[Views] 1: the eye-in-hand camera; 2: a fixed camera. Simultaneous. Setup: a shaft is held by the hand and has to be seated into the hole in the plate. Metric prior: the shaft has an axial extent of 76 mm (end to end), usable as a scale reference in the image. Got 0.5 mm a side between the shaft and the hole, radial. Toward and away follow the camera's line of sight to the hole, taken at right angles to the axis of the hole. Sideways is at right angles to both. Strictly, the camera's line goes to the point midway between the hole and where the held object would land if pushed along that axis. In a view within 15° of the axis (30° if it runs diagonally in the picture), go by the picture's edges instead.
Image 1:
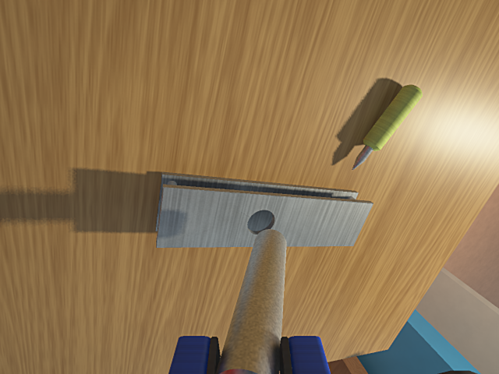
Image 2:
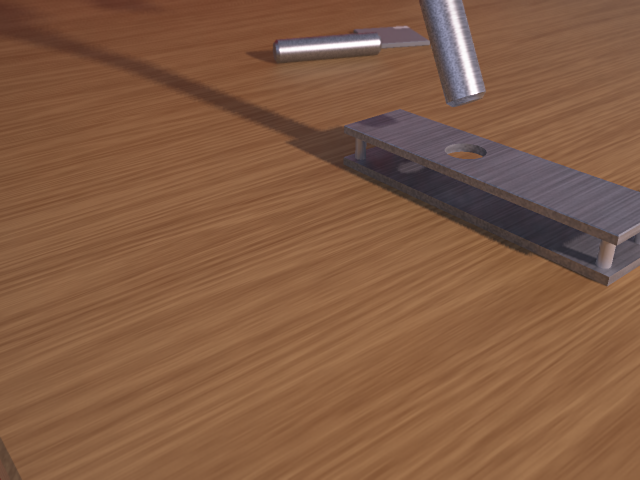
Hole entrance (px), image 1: (261, 222)
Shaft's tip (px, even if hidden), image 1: (270, 241)
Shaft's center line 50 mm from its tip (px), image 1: (257, 317)
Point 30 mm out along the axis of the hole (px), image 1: (283, 257)
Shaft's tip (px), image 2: (467, 102)
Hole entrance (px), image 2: (465, 151)
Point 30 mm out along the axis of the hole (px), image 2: (472, 78)
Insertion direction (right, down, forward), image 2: [0.01, 0.87, 0.49]
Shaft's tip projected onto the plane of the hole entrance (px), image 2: (462, 148)
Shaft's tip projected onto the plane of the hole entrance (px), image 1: (257, 220)
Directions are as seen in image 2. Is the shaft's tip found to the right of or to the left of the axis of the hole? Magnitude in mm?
Left, 1.2 mm
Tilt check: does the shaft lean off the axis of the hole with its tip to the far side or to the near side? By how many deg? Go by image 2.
Near side, 21°
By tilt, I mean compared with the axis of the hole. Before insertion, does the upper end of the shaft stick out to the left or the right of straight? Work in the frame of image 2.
left
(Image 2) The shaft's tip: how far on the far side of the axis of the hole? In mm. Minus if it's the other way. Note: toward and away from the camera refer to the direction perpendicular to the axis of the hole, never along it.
2.5
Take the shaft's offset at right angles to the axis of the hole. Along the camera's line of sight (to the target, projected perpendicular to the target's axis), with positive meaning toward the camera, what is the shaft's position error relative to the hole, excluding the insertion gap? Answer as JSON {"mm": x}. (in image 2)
{"mm": -2.5}
